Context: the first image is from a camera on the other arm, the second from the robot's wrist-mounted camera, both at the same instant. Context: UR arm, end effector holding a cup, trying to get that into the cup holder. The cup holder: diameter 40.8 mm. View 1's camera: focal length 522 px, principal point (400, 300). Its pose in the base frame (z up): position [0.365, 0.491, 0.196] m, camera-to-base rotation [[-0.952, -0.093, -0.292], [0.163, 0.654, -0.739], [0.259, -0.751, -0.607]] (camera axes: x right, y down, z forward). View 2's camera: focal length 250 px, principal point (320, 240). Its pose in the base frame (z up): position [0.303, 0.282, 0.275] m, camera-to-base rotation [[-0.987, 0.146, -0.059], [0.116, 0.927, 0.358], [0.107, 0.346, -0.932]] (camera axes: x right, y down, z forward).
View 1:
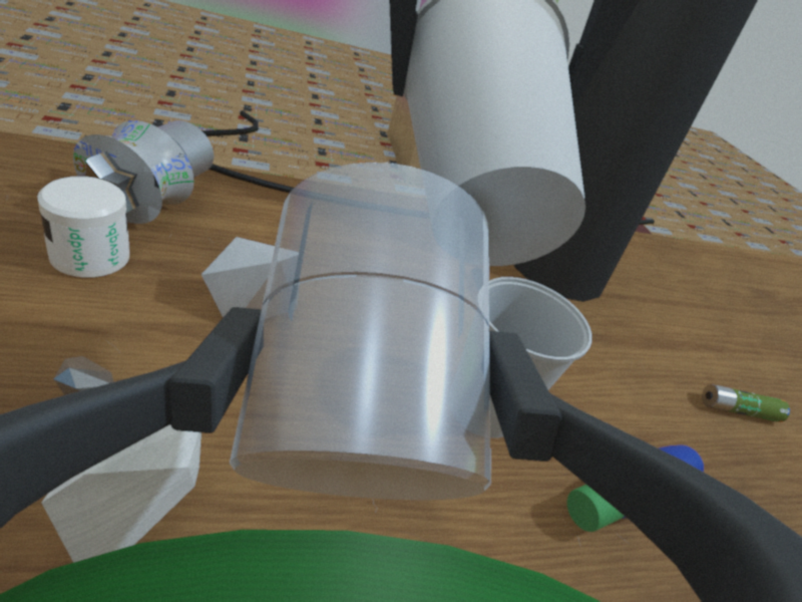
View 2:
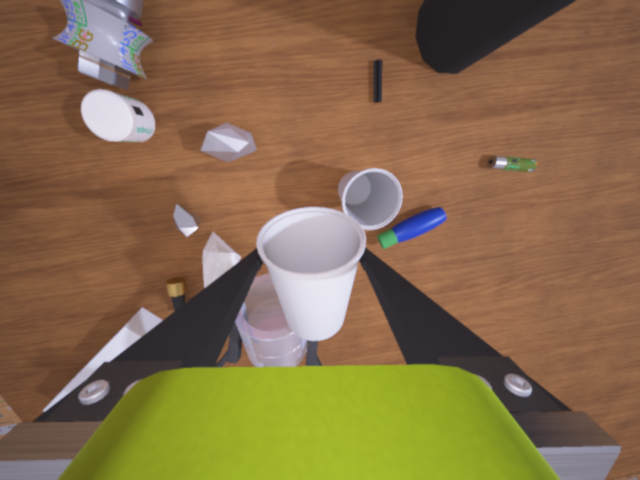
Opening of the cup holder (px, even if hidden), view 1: (385, 231)
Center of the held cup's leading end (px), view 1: (507, 222)
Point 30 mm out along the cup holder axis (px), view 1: (393, 144)
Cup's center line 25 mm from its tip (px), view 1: (496, 152)
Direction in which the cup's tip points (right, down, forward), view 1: [0.02, 0.85, -0.52]
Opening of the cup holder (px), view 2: (272, 302)
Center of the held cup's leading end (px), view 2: (315, 313)
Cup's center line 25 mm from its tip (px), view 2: (314, 289)
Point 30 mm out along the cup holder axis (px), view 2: (268, 275)
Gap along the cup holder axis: 0.23 cm
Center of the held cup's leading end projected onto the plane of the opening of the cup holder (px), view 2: (315, 315)
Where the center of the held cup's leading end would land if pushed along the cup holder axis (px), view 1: (507, 229)
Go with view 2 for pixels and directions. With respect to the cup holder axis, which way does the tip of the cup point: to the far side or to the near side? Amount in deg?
Near side, 5.8°
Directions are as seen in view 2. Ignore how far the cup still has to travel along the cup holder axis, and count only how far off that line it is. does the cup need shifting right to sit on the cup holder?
no
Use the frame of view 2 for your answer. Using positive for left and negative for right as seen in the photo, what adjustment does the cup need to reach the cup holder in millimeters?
+28.4 mm
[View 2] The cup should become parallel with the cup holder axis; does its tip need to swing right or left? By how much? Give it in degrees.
Left, 3.4°
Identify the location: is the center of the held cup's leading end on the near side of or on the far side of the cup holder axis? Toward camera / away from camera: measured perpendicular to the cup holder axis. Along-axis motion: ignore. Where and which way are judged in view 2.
Near side
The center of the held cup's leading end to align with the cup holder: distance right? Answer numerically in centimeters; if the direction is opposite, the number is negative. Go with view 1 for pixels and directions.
-3.08
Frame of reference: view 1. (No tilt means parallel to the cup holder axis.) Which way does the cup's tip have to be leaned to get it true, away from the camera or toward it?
Away
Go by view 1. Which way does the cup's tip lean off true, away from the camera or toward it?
Toward
